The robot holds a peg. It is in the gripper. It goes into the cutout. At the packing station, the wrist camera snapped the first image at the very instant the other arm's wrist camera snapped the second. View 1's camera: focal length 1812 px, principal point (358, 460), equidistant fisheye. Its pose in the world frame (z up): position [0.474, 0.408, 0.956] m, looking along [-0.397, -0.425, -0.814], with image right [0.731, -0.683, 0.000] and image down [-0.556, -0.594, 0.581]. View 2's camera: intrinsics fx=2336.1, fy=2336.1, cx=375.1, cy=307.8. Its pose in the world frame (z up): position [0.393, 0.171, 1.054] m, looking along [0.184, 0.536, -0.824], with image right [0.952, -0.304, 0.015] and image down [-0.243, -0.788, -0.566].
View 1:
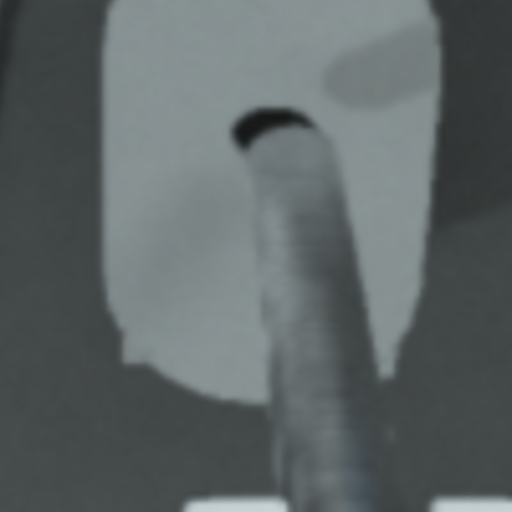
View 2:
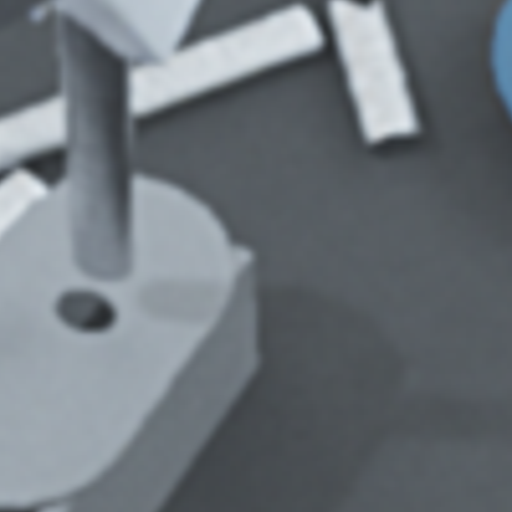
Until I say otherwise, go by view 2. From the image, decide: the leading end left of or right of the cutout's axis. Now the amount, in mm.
Right, 3.3 mm
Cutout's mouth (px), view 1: (275, 137)

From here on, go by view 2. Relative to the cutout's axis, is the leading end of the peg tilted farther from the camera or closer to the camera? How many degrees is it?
Farther, 5 degrees

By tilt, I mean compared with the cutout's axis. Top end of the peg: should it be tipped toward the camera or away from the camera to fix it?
away
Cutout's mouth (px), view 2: (85, 310)
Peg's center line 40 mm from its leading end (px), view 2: (97, 85)
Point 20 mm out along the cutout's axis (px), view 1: (267, 230)
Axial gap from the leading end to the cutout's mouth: 10.1 mm
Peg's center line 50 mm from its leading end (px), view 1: (336, 476)
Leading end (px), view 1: (293, 157)
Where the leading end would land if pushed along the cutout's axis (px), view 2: (108, 302)

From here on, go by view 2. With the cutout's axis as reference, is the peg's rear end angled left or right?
Right

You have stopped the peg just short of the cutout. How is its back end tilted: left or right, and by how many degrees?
Right, 3°
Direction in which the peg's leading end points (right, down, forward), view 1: [-0.09, -0.61, 0.79]
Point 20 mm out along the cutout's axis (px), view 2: (72, 224)
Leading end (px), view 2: (102, 259)
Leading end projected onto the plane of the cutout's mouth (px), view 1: (296, 114)

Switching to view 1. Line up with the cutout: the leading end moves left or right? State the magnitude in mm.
Left, 1.9 mm

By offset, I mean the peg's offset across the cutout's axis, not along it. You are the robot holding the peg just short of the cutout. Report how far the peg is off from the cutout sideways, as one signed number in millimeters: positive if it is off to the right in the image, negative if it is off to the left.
+1.9 mm
